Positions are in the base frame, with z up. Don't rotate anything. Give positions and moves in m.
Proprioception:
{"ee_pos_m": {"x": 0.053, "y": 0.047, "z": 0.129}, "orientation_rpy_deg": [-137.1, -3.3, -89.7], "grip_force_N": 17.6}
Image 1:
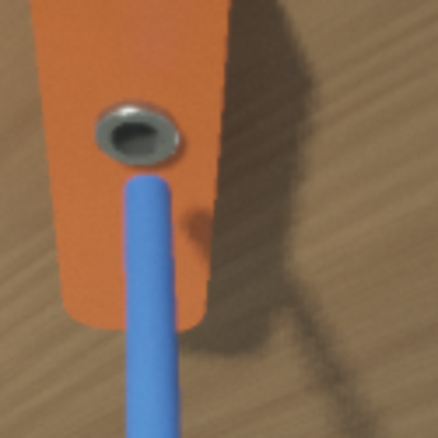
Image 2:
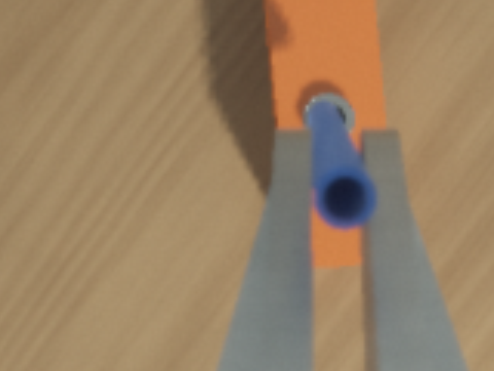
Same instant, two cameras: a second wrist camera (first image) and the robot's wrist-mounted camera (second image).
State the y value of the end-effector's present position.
0.047 m
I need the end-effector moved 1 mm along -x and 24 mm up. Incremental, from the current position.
{"x": -0.001, "y": 0.000, "z": 0.024}
